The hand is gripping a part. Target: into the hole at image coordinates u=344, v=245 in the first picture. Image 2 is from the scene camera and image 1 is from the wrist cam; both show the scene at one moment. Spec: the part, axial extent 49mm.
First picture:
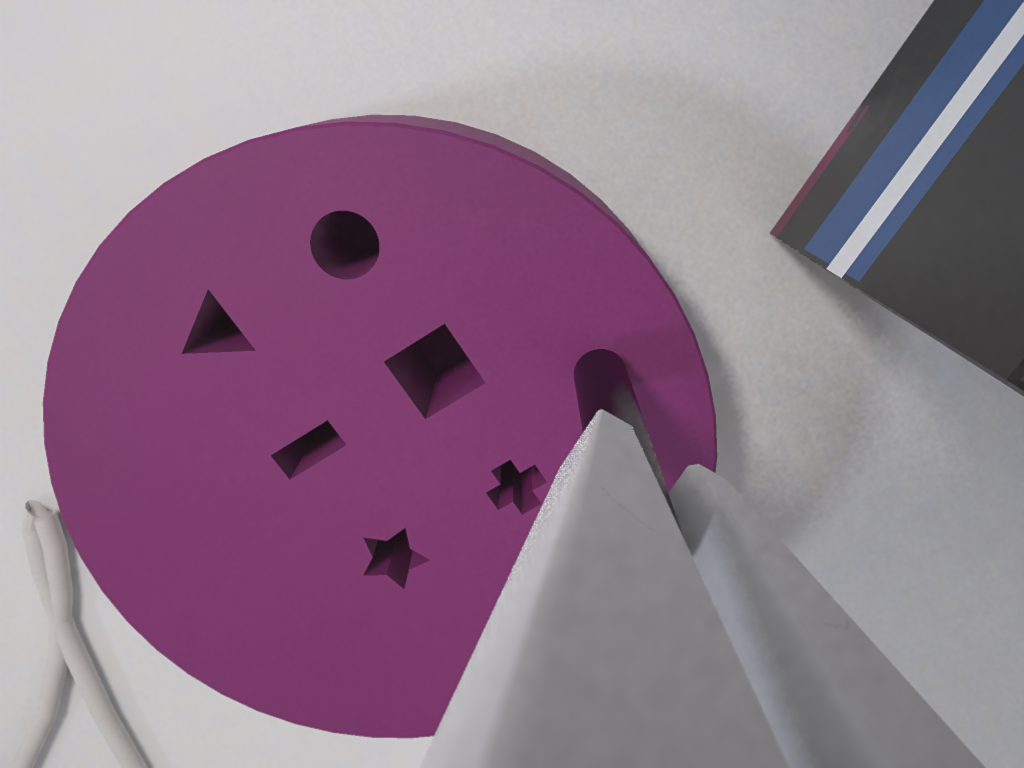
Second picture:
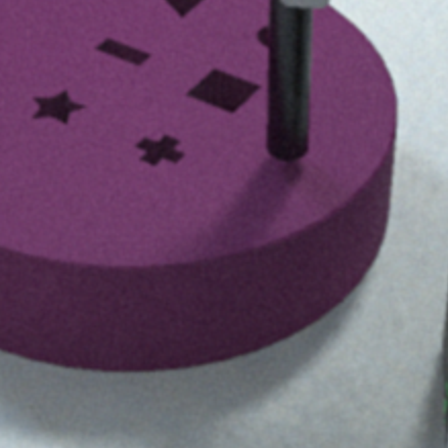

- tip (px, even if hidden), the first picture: (599, 371)
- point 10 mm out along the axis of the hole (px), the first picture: (330, 259)
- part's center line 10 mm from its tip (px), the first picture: (606, 397)
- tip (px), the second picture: (287, 152)
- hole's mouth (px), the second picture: (280, 36)
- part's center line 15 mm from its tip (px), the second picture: (289, 82)
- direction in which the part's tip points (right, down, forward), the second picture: [0.02, 0.90, 0.44]
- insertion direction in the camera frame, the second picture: [0.00, 0.90, 0.44]
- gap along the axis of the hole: 2.0 mm
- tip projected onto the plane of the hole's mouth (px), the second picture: (286, 161)
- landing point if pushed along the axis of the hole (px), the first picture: (598, 367)

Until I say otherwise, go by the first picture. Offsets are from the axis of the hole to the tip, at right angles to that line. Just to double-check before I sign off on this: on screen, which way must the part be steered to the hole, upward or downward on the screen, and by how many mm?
Upward, 17.7 mm

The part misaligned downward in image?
Yes

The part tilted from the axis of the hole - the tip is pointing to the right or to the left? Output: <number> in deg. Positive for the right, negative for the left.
0

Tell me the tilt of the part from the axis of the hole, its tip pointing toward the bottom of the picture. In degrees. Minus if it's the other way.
-1

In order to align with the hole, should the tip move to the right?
no

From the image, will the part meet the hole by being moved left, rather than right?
Yes

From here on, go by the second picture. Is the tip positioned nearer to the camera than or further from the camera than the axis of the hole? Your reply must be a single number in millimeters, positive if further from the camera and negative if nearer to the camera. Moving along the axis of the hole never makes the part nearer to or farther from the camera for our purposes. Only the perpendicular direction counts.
-39.7

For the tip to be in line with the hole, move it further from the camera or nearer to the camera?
further

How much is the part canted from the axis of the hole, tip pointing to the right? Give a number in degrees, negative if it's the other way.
+1

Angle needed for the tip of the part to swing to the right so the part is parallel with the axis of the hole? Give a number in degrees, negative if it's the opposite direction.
-1
